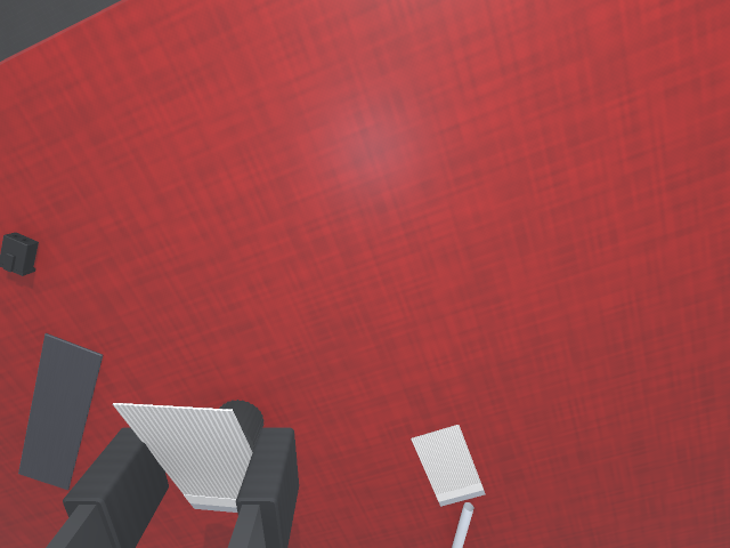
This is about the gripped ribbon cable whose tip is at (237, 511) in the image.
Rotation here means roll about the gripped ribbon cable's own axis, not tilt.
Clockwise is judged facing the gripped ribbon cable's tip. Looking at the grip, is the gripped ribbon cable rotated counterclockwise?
Yes
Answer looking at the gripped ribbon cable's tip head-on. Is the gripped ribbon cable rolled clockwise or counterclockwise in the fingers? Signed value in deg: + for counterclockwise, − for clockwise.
+5.7
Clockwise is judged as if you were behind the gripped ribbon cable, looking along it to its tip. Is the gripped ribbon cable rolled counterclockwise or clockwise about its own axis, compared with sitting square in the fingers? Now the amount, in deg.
Clockwise, 5.7°
